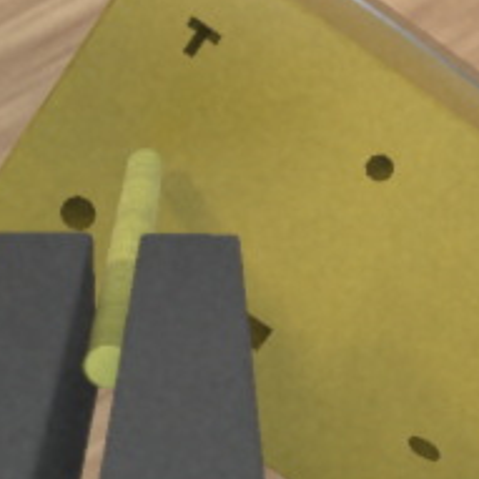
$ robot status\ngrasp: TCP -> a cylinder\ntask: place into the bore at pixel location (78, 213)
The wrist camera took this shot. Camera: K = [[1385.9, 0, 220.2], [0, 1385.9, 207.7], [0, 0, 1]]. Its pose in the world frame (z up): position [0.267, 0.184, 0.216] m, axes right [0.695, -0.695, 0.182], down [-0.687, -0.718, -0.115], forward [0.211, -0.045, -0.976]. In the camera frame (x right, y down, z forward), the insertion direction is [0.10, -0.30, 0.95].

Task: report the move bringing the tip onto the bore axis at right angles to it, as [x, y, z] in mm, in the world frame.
[-12.0, 1.0, -6.4]

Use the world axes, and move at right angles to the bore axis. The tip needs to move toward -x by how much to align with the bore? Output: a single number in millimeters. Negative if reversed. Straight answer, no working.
12.0

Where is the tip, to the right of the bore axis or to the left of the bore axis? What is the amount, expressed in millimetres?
10.2 mm right

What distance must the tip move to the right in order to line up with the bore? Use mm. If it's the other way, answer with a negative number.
-10.2

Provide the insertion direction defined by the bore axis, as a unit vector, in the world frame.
[0.48, 0.10, -0.87]

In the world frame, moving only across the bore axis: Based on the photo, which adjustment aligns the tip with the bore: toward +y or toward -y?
+y

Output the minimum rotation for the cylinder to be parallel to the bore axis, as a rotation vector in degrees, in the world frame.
[-6, 0, -4]

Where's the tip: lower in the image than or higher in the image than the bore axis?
higher

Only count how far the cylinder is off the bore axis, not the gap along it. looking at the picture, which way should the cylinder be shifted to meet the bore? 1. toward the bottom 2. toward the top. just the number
1

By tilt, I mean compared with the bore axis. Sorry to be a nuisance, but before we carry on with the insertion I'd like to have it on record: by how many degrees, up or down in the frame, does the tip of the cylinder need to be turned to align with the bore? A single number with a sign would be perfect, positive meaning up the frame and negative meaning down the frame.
-5°

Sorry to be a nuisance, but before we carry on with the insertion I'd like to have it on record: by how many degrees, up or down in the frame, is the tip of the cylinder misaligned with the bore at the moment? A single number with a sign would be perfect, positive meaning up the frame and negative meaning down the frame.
+5°

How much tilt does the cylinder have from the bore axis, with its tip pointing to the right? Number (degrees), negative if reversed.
-5

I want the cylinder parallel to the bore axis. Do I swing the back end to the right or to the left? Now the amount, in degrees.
5 degrees left

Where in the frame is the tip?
(145, 164)

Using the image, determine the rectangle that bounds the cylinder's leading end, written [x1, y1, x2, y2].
[128, 147, 163, 180]

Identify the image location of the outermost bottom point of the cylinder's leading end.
(146, 180)

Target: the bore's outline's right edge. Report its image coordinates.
(95, 213)

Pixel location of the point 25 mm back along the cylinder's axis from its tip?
(130, 248)

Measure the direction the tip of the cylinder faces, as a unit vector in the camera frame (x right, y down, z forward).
[0.02, -0.39, 0.92]

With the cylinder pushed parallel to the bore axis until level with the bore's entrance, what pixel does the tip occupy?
(154, 148)

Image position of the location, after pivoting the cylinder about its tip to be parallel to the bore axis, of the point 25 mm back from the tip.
(108, 227)

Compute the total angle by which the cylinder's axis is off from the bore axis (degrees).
7
